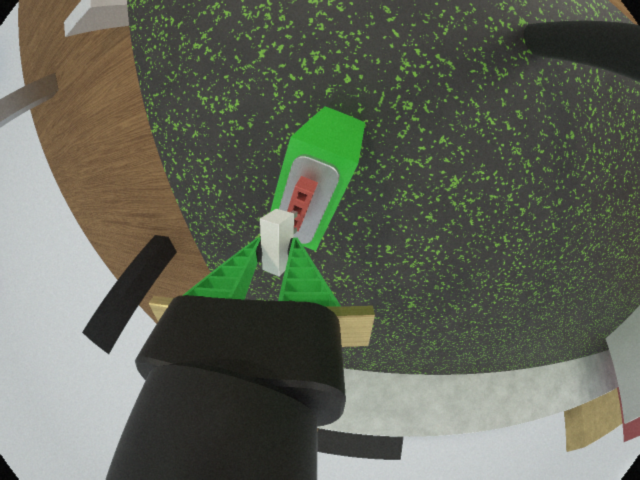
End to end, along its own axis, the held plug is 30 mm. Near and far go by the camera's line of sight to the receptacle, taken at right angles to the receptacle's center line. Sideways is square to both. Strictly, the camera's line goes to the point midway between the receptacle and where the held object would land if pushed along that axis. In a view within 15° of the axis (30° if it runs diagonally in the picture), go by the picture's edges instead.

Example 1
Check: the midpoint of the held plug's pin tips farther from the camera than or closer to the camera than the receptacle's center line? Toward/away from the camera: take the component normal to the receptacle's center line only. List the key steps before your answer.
Leading end at (294, 229), receptacle at (296, 210)
Gap along the axis ≈ 9.2 mm
Pushed straight in, it lands at (298, 221)
Its miss has a component of 9.1 px farther from the camera
Scale that way ≈ 1.09 px/mm
Offset = 9.1 / 1.09 = 8.3 mm
Final answer: farther

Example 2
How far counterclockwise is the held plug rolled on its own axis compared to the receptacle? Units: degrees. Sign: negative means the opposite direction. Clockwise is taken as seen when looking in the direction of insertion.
18

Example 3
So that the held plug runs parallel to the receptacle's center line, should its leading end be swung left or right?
left

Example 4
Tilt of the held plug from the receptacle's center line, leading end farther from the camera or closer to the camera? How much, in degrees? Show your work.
Leading end at (294, 229)
20 mm back along its center line: (278, 241)
If it were straight, that would be at (285, 248)
The difference has a component of 2.1 px closer to the camera
At about 1.07 px/mm, that's 2.1 / 1.07 = 2.0 mm
Its rear end leans asin(2.0 / 20) = 6° that way, so its leading end points farther from the camera
Final answer: farther, 6 degrees

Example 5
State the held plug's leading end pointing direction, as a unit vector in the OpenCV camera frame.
[0.42, -0.43, 0.80]

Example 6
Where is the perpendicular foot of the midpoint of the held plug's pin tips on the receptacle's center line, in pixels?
(292, 218)
